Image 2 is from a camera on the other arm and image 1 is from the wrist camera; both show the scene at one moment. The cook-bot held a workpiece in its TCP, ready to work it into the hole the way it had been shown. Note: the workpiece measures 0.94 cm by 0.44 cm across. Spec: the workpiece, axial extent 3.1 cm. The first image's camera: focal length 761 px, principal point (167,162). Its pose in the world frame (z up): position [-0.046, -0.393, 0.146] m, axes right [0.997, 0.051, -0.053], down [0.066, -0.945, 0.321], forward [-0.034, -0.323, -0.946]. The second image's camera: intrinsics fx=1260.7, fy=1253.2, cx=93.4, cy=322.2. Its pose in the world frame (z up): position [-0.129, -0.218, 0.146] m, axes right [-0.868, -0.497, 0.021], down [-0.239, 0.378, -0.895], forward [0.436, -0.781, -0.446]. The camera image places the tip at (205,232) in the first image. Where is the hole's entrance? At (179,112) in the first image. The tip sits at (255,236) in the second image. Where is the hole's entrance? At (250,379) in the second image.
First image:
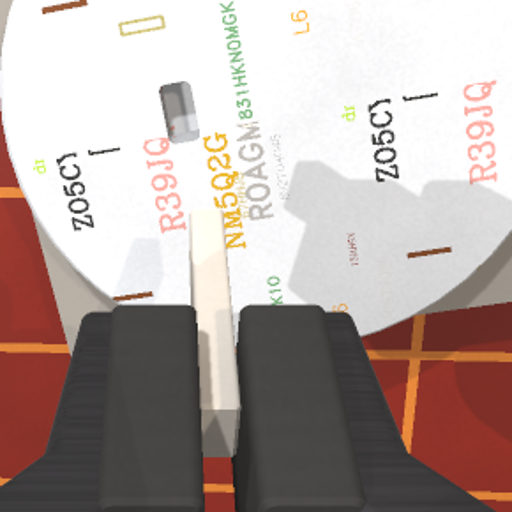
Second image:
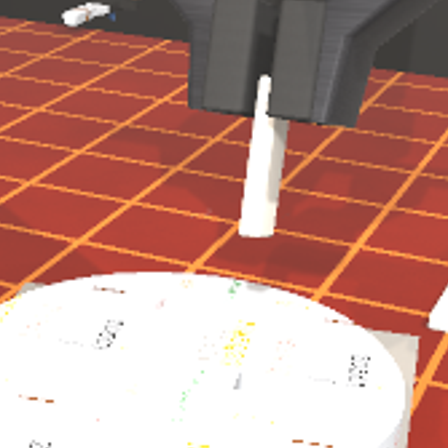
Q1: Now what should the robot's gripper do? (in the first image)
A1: Tilt the workpiece's tail end 3.9° left and 18.1° closer to the camera, pivoting on its tip. Roll it 11.6° counterclockwise, as seen from its tail end. Move the workpiece 5.2 mm left and 9.4 mm closer to the camera. Then guide it straight in.

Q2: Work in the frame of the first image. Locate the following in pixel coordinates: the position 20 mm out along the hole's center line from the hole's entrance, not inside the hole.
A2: (174,149)

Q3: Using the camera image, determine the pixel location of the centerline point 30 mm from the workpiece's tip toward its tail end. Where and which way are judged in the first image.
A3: (217,425)

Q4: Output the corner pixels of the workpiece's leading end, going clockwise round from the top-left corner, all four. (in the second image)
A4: (240,235), (254,234), (270,236), (257,237)

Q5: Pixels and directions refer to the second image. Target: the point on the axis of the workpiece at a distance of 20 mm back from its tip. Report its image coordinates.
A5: (269,135)

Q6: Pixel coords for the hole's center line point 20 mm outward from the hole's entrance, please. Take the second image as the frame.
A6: (258,289)

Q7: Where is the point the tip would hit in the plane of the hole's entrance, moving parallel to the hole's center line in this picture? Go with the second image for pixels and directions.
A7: (245,354)

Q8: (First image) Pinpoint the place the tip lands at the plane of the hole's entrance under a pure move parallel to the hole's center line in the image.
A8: (206,168)

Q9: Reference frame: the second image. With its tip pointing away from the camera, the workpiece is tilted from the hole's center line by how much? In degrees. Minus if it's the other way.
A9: -18.2

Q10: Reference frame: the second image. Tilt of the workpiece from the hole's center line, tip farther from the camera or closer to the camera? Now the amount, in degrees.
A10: Closer, 18.2°

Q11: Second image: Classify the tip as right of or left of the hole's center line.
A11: Left

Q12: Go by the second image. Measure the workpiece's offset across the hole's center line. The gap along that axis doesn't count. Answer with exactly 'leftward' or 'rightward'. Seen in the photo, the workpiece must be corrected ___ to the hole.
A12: rightward
